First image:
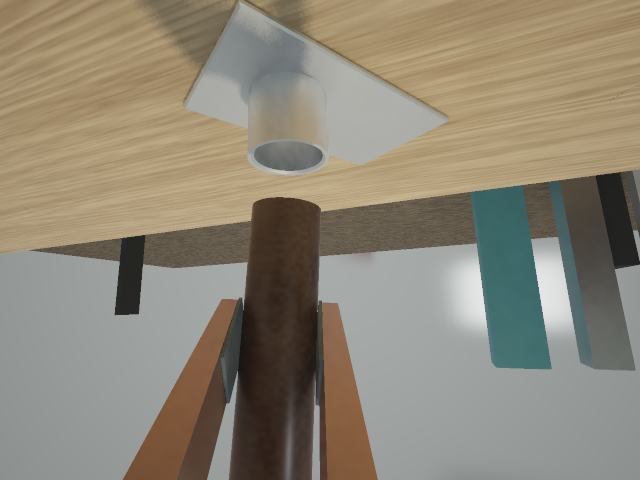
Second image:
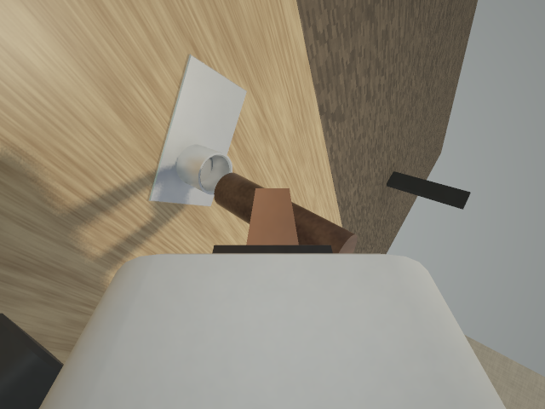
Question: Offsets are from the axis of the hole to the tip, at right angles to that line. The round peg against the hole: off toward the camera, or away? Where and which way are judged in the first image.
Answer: toward the camera
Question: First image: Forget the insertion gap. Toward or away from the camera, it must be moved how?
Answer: Away from the camera
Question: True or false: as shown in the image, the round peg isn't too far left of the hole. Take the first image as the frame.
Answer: False
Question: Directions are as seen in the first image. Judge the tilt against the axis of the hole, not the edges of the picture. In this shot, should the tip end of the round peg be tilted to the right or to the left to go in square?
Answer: It should be tilted to the left.
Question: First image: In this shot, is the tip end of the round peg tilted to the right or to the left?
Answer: It's tilted to the right.
